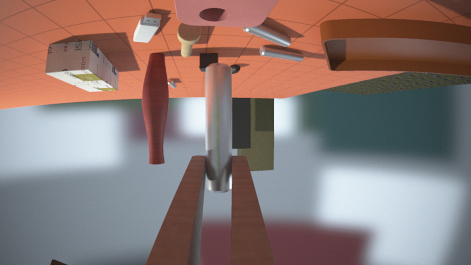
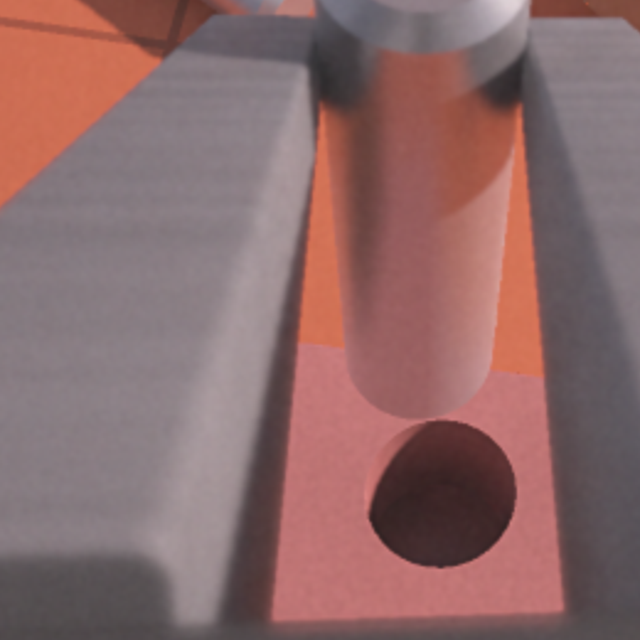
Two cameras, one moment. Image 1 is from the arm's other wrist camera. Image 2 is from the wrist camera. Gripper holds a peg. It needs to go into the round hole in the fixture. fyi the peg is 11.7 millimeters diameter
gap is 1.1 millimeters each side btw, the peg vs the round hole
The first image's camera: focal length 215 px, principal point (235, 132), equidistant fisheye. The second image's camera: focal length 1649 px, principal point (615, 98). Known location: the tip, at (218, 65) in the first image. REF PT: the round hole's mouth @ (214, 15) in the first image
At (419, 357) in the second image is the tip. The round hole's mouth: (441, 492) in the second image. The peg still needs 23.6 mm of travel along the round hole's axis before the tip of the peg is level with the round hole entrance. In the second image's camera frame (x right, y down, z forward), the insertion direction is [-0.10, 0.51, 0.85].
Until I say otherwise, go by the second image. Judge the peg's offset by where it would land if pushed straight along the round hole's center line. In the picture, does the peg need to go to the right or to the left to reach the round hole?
It needs to go to the right.
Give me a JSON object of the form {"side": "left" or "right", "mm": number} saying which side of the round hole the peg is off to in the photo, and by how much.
{"side": "left", "mm": 2}
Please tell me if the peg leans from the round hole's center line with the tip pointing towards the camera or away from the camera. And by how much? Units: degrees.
0 degrees
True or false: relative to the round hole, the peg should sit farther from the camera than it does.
False
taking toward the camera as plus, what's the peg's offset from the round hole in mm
-4 mm
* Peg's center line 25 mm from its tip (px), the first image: (218, 121)
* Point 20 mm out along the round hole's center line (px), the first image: (213, 55)
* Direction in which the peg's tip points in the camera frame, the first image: [0.00, -1.00, -0.06]
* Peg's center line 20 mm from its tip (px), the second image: (420, 248)
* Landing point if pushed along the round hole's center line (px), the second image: (418, 453)
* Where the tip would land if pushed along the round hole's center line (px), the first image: (219, 18)
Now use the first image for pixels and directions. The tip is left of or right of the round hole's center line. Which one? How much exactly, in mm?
2 mm right
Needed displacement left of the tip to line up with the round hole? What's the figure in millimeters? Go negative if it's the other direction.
2
